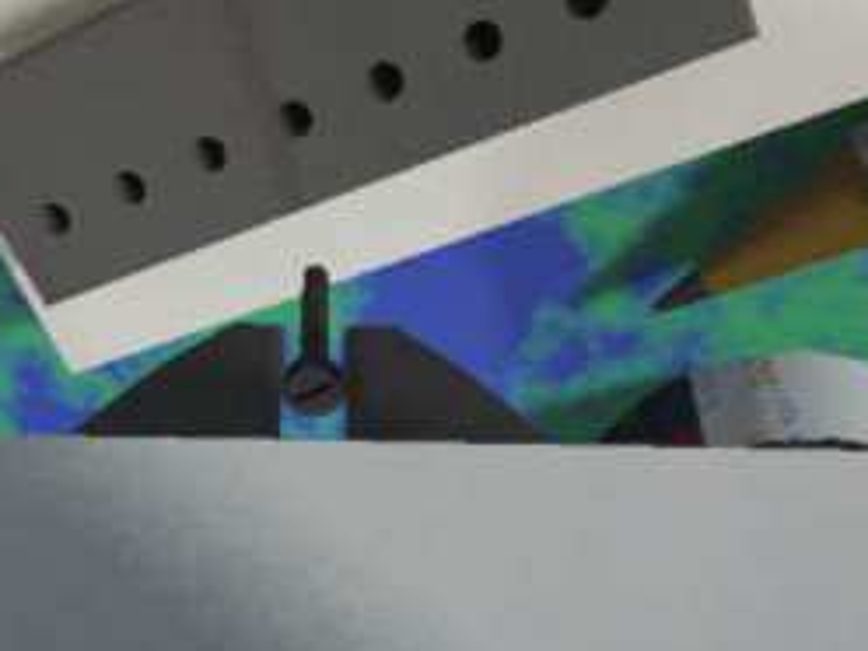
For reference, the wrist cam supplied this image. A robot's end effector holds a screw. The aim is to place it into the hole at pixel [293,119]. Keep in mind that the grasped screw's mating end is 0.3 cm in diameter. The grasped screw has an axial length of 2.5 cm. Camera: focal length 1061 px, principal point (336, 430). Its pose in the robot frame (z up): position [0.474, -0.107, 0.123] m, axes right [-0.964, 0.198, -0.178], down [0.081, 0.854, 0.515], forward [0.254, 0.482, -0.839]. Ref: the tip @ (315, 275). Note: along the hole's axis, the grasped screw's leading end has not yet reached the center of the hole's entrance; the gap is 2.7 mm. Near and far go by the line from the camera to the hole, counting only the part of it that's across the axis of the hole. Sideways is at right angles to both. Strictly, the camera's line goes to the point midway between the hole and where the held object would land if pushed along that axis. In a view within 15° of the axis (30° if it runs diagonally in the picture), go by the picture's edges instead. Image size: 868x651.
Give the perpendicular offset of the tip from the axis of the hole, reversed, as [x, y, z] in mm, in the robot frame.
[-0.6, -16.5, 0.0]
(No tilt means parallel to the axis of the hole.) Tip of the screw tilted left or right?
Left
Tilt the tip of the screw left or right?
Right
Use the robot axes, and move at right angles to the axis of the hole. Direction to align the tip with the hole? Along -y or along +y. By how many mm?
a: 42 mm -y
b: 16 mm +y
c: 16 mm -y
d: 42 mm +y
c
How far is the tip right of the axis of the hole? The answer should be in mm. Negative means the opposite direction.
11
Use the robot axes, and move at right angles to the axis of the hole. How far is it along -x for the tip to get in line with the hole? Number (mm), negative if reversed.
1
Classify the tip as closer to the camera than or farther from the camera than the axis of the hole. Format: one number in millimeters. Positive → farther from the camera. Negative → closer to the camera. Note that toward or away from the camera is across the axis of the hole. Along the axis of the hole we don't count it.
13
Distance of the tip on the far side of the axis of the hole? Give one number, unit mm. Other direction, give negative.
13
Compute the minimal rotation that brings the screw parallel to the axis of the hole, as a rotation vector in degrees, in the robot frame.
[3, 10, 0]
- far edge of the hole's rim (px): (284, 135)
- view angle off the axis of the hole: 20 deg
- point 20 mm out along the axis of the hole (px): (246, 179)
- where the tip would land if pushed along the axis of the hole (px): (320, 265)
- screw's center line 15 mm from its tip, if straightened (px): (286, 334)
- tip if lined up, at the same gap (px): (288, 126)
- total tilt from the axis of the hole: 11 deg
